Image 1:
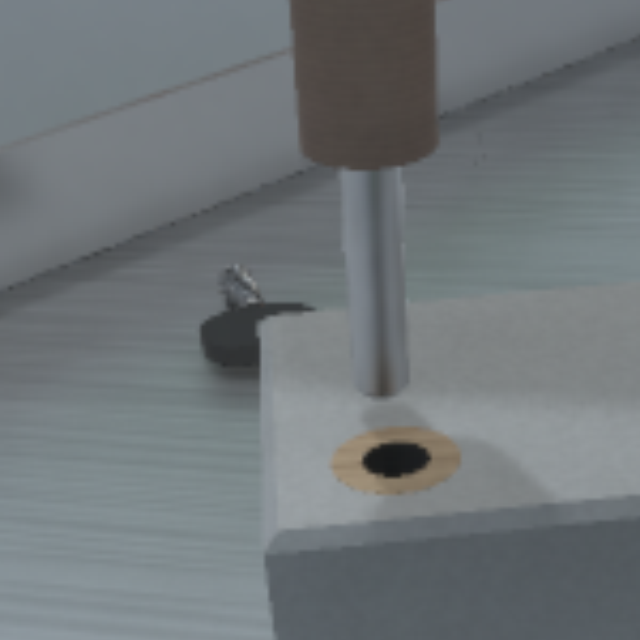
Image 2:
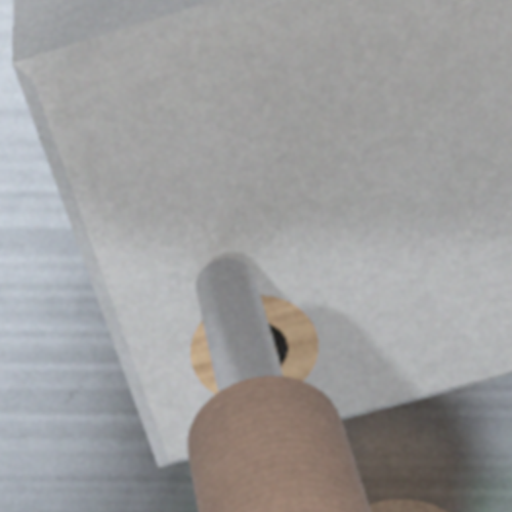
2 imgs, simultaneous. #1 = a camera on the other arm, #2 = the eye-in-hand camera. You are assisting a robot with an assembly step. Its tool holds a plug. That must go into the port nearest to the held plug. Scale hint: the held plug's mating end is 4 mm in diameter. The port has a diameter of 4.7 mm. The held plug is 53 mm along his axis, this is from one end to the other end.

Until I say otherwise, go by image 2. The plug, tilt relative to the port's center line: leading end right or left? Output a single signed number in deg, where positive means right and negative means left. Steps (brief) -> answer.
Leading end at (224, 280)
20 mm back along its center line: (270, 461)
If it were straight, that would be at (258, 460)
The difference has a component of 11.6 px right
At about 17.97 px/mm, that's 11.6 / 17.97 = 0.6 mm
Its back end leans asin(0.6 / 20) = 2° that way, so its leading end points left
Answer: -2
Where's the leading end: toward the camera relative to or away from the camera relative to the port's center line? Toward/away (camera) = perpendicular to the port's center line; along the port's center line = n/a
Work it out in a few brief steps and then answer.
Image 2: leading end at (224, 280), port at (254, 350)
Image 1: leading end at (381, 389), port at (396, 459)
Let g be the gap along the axis, d the offset away from image 2's camera, and s the offset to the right in image 2
s ≈ -1.1 mm
In image 2 it looks -4.9 mm out along the axis: 0.55 g + 0.83 d + 0.01 s = -4.9
In image 1 it looks 5.0 mm out along the axis: 0.86 g - 0.51 d - 0.03 s = 5.0
Solving: g = 1.6 mm, d = -7.0 mm
Answer: toward
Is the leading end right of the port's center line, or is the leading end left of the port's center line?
left
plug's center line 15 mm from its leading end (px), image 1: (371, 187)
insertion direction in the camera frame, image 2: [0.00, -0.52, 0.85]
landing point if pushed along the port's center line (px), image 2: (222, 267)
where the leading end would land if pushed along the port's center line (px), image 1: (383, 409)
